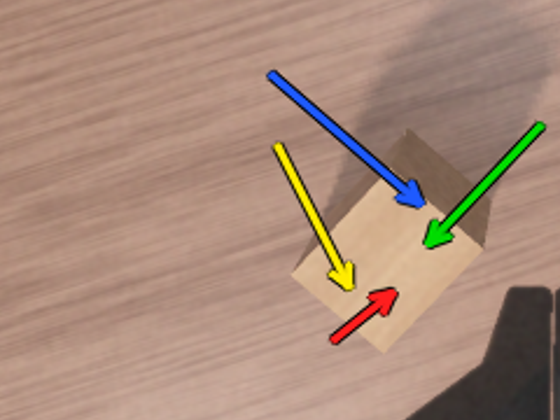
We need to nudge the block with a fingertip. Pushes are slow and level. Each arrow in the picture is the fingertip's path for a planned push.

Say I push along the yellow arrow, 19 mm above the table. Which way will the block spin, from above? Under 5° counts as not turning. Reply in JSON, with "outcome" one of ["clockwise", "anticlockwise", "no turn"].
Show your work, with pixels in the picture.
The push goes from (278, 146) to (349, 286).
In the picture, it goes mostly down.
The center of mass is at (396, 235). Projected to the push's height, it's at (395, 239).
The push's line passes left of the center of mass.
Pushing down, left of the center of mass, turns it counterclockwise.
Answer: {"outcome": "anticlockwise"}
